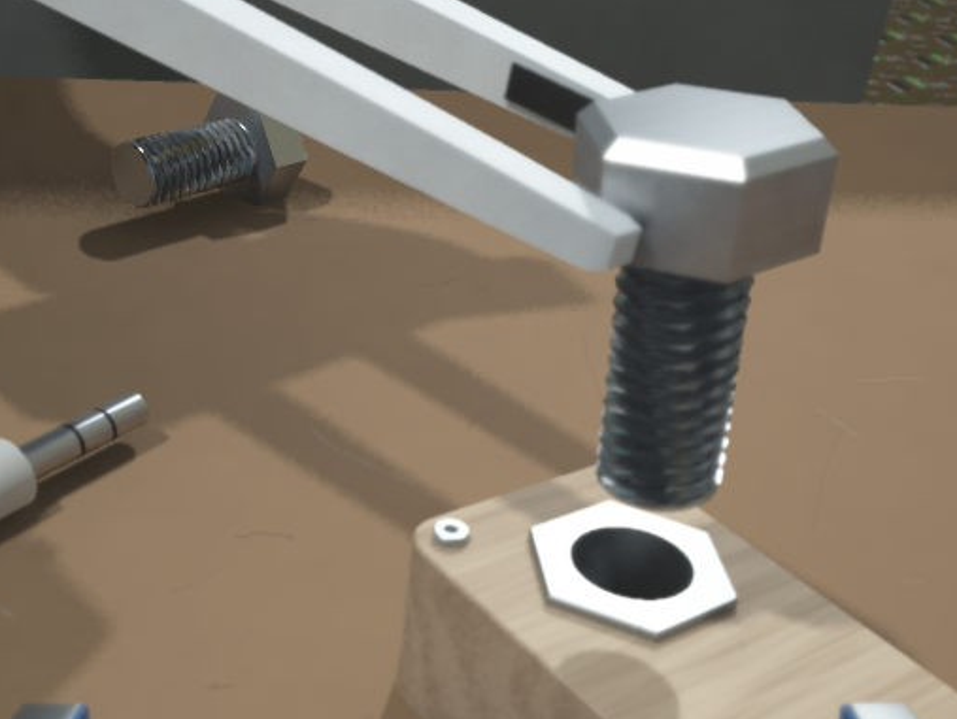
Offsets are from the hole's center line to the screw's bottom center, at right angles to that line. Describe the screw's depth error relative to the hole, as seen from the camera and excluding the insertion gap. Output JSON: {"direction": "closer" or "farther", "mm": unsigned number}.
{"direction": "closer", "mm": 3.9}

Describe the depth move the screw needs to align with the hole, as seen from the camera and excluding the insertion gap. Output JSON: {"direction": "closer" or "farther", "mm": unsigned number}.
{"direction": "farther", "mm": 3.9}

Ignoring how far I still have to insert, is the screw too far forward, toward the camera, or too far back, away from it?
It's too far forward.

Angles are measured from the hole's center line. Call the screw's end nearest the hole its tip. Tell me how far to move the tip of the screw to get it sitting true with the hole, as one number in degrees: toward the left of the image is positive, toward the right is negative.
5°

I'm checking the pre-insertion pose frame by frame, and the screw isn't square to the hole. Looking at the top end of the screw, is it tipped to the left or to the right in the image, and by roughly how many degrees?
To the left, about 5°

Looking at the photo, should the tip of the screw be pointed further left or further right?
It should be pointed further left.
